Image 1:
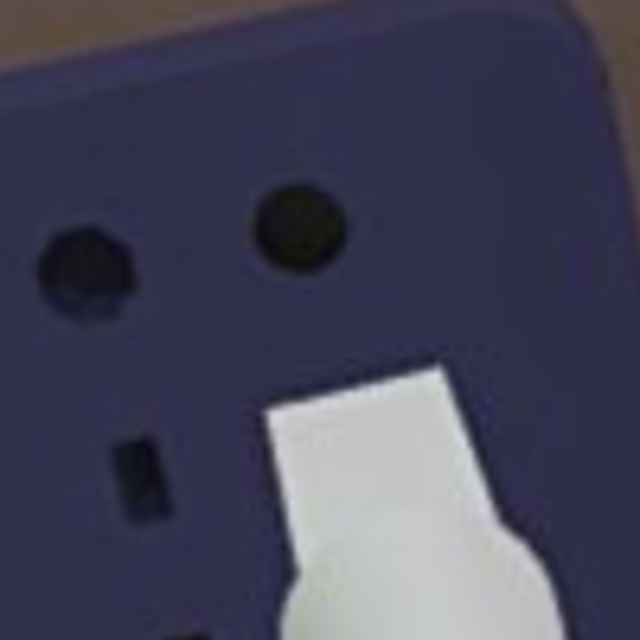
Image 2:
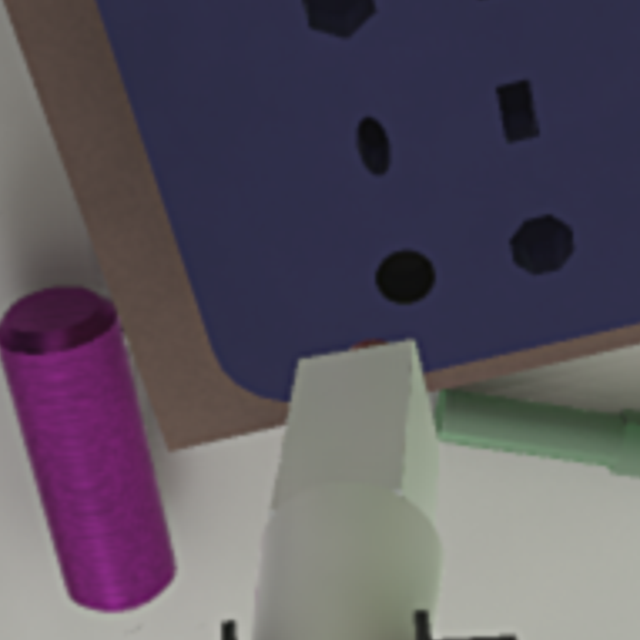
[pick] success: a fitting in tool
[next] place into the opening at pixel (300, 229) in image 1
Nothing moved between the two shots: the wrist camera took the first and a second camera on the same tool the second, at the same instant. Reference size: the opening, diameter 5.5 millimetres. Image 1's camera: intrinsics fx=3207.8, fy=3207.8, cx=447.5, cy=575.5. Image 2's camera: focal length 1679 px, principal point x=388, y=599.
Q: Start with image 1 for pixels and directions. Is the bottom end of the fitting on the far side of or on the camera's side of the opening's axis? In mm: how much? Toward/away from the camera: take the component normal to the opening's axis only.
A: far side, 4.2 mm
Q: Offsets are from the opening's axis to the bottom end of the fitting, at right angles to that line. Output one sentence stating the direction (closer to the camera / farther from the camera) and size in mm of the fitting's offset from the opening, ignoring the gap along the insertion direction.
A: The fitting is 4.2 mm farther from the camera.
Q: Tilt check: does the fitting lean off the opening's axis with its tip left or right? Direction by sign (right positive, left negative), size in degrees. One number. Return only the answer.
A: -7
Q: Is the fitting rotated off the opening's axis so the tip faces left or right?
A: left
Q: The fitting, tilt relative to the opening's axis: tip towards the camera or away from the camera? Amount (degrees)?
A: 0°
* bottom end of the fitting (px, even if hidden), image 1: x=363, y=436
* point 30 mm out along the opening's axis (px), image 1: x=275, y=380
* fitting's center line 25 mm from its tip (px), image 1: x=415, y=618
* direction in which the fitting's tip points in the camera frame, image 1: [-0.12, -0.37, 0.92]
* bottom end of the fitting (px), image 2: x=375, y=364
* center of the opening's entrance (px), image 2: x=405, y=277
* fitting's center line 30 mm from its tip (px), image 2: x=348, y=585
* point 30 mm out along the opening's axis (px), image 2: x=433, y=451
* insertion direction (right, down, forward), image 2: [-0.07, -0.61, 0.79]
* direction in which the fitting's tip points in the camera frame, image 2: [0.05, -0.60, 0.80]
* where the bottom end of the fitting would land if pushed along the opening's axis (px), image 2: x=359, y=231
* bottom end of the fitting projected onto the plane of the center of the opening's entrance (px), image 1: x=373, y=308
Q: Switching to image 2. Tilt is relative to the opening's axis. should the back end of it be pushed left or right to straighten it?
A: right
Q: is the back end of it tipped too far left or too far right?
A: left
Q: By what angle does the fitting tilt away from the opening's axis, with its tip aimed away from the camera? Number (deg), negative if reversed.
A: 2
